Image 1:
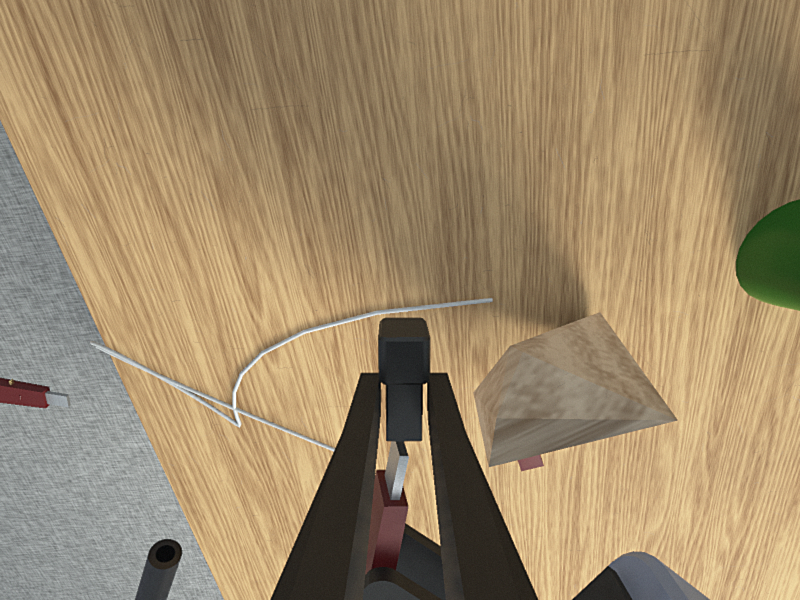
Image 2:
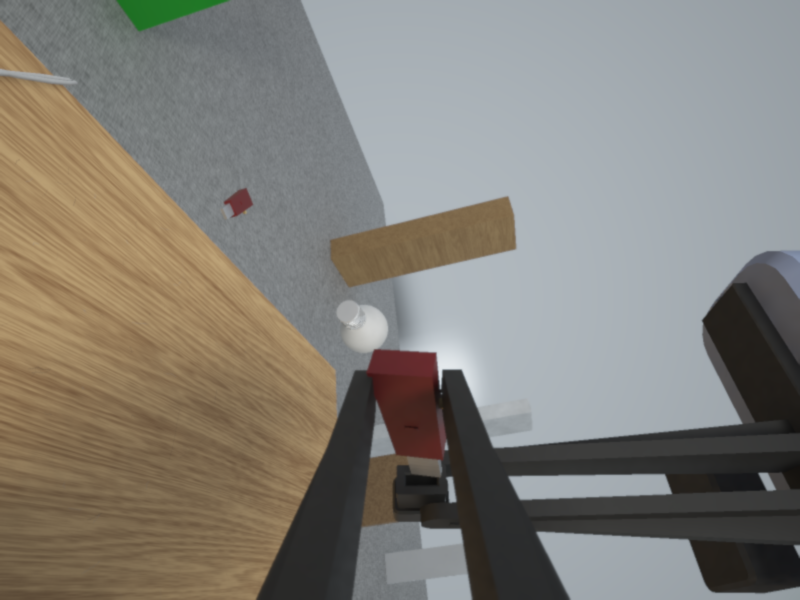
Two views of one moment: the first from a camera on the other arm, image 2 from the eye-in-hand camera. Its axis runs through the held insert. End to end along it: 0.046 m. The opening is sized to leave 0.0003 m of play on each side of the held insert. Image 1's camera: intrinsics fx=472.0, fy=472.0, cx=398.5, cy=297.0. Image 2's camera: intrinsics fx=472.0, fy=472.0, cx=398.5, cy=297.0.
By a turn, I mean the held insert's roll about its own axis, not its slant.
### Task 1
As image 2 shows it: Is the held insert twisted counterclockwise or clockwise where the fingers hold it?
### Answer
clockwise
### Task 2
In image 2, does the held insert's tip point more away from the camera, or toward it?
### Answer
away
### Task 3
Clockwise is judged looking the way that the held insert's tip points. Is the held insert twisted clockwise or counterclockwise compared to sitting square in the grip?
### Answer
clockwise
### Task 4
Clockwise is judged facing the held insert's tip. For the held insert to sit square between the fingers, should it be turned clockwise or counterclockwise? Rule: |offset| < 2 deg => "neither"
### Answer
clockwise
